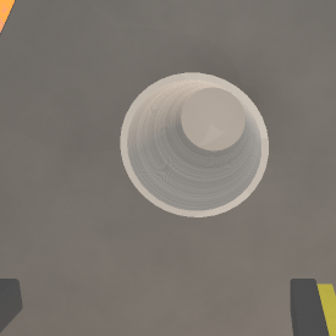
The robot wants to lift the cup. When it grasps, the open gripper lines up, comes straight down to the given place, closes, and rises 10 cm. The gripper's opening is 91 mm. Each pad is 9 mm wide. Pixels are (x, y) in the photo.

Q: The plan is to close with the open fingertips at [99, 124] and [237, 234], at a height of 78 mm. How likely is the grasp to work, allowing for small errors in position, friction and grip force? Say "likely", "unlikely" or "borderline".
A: borderline
